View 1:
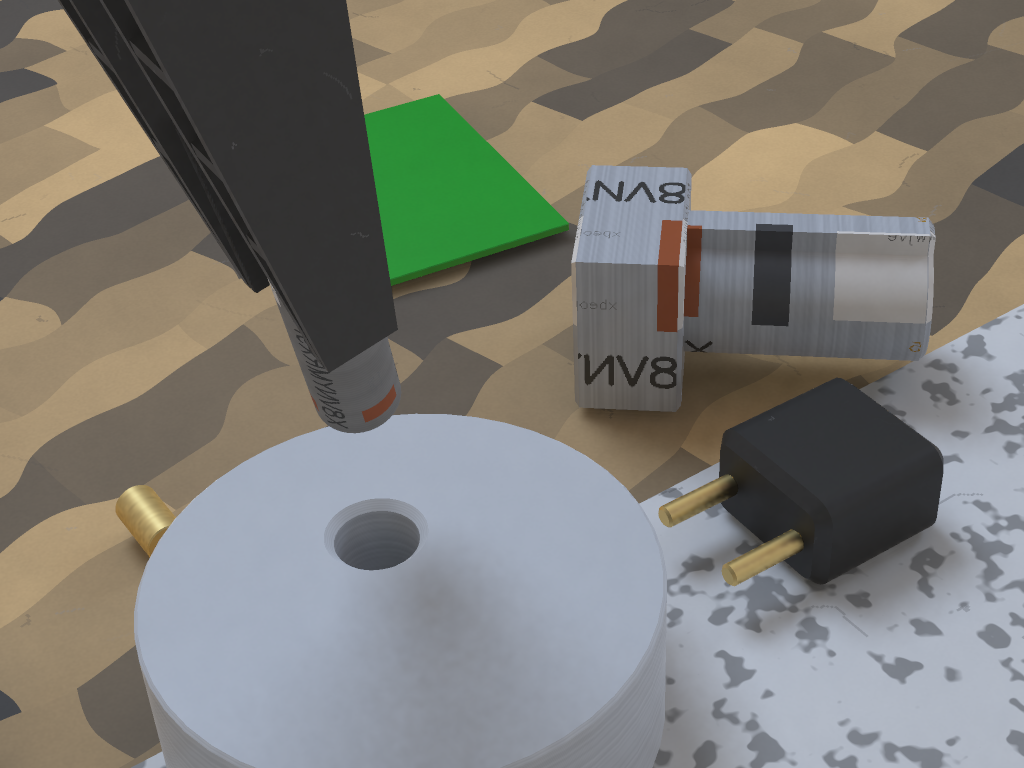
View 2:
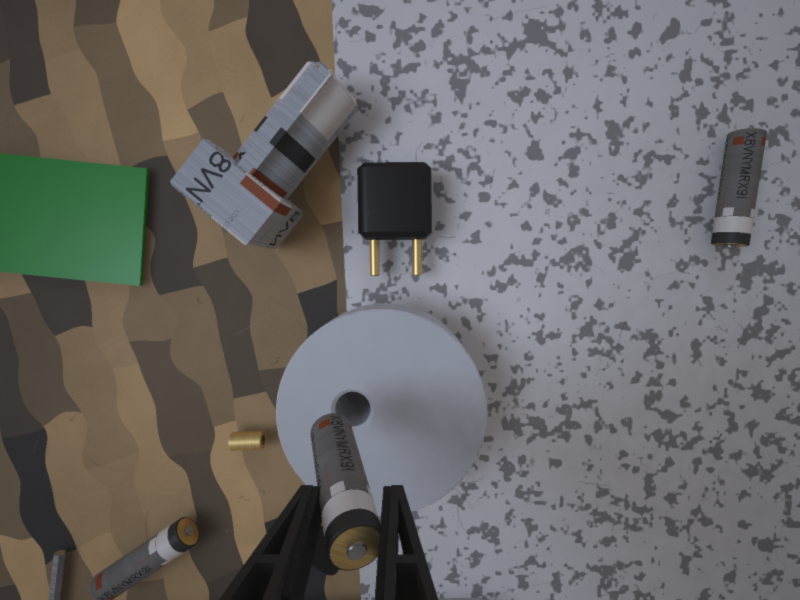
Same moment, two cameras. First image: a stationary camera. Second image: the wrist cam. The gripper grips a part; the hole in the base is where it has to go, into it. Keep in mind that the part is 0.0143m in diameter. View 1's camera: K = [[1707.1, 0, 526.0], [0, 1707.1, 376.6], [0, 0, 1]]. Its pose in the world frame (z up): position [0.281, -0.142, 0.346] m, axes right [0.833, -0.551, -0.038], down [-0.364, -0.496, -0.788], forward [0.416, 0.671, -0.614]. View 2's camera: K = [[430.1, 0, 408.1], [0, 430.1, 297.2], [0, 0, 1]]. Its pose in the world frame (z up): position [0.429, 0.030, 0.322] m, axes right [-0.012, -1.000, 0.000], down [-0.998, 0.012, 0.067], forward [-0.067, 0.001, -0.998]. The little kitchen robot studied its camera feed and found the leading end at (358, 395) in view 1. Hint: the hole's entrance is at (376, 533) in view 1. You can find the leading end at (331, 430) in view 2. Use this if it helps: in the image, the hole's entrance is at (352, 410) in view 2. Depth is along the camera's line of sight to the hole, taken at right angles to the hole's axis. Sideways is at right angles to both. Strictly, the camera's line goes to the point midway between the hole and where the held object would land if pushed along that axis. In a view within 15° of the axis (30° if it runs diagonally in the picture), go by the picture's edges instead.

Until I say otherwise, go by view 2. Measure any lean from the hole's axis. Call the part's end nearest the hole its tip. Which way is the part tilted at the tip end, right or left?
Left

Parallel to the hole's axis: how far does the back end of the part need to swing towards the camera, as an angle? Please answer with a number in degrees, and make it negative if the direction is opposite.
6

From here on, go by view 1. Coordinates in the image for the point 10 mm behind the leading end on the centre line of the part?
(347, 364)

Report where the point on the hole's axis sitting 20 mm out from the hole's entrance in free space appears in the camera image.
(364, 443)

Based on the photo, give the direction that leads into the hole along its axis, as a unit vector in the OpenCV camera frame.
[0.04, 0.79, 0.61]

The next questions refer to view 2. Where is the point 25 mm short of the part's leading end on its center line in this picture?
(341, 479)

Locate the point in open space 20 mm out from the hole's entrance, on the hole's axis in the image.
(345, 428)

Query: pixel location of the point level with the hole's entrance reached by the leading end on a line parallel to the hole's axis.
(342, 406)

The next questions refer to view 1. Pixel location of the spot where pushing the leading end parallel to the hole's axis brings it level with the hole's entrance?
(373, 516)

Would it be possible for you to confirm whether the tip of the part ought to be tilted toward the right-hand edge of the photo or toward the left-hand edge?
It ought to be tilted toward the left-hand edge.

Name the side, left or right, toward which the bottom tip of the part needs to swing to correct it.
left
